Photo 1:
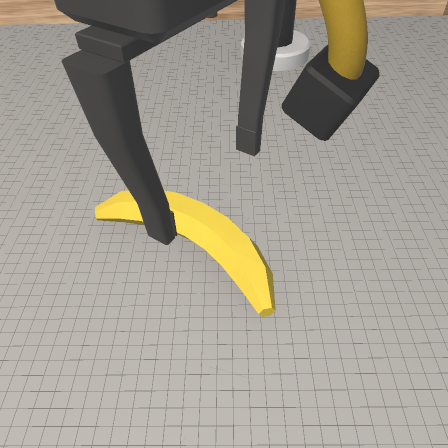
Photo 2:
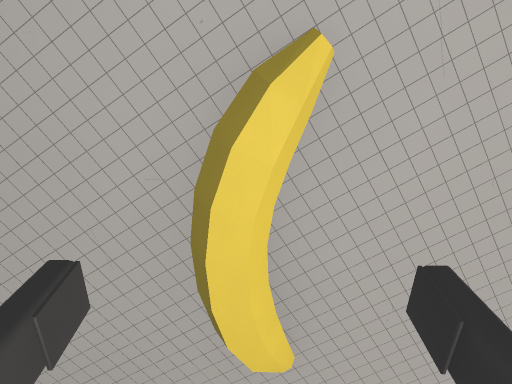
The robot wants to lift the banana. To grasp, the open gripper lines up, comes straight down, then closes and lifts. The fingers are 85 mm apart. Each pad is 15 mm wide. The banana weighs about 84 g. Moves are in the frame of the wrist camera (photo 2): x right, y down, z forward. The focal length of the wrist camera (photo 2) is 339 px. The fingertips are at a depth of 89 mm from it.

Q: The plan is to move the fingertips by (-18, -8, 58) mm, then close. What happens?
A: It's held firmly, and lifts cleanly.

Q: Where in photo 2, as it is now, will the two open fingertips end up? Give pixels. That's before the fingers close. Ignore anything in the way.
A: (112, 228) and (309, 231)

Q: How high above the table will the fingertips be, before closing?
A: 9 mm

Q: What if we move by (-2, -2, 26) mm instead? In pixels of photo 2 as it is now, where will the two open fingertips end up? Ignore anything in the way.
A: (117, 258) and (369, 261)

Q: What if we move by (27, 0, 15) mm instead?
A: (198, 271) and (476, 275)

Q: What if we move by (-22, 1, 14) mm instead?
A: (34, 277) and (317, 280)
